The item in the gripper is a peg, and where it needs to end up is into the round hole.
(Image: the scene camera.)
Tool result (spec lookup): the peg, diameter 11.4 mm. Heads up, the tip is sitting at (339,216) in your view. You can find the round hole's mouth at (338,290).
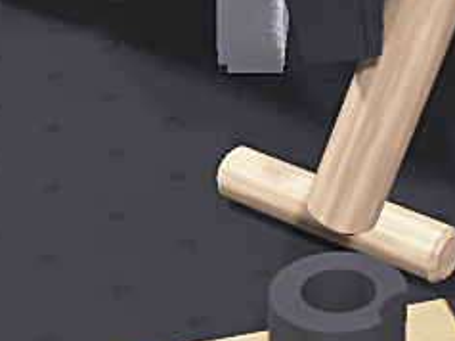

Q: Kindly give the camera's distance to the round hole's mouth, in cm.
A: 25.0 cm
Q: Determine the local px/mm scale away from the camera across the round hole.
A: 3.7
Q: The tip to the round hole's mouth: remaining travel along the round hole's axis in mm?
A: 13.2 mm
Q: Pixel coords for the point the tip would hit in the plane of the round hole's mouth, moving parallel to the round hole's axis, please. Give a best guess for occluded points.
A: (338,290)
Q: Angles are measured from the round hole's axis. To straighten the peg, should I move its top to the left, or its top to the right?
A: Top to the left
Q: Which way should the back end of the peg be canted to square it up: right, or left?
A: It should be canted left.
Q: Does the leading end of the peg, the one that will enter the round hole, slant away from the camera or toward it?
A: away
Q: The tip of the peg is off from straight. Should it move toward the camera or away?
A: toward
